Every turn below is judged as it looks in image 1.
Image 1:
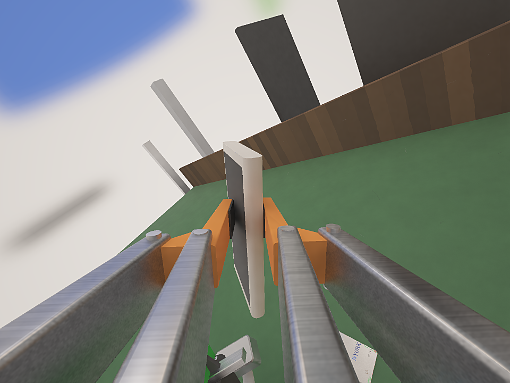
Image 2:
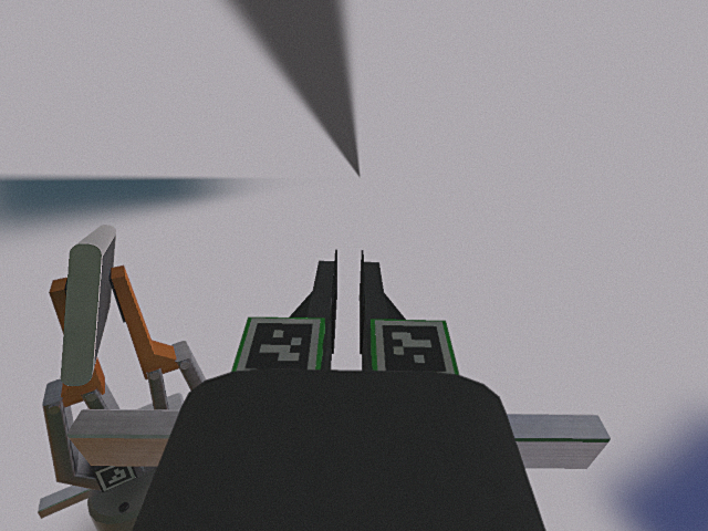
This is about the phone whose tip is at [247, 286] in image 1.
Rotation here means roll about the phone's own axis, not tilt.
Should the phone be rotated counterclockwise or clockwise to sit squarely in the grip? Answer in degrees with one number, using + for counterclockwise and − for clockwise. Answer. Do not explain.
-18.1

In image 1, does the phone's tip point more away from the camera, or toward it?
Away
